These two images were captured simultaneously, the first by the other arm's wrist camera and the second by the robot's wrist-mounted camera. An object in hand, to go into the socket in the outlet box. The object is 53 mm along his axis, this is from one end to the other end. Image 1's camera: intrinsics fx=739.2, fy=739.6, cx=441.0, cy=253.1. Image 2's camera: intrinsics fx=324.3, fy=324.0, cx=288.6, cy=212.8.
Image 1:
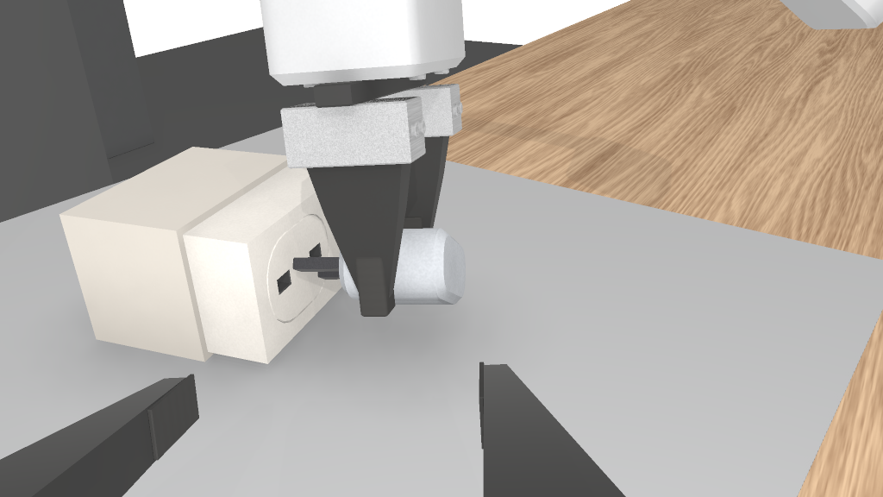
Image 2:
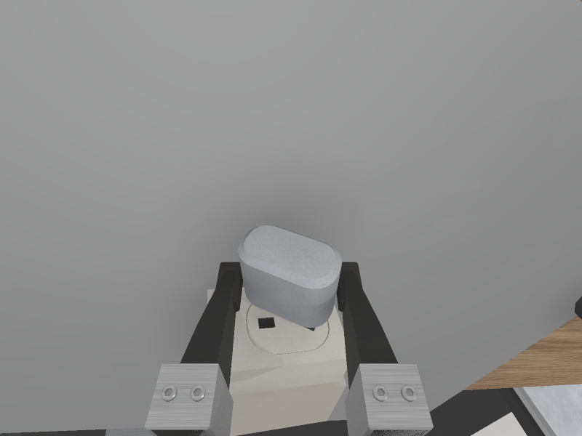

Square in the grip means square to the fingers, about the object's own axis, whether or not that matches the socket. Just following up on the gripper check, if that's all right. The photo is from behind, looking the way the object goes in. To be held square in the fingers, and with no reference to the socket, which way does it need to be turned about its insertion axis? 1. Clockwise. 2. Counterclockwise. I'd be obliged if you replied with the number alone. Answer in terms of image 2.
2
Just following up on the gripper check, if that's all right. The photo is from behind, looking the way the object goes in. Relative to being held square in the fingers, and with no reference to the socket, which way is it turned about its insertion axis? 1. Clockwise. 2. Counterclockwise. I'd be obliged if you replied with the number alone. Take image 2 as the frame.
1
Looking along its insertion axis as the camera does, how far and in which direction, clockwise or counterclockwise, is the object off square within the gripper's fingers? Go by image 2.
It's 24.9° clockwise off square in the fingers.
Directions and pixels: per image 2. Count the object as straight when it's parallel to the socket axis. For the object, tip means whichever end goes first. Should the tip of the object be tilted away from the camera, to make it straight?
No
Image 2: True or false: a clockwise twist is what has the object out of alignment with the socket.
True
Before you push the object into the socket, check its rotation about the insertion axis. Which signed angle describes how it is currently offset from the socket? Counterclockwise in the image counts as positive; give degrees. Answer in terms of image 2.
-35.2°
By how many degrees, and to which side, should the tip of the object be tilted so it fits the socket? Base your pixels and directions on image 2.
6.7° to the left
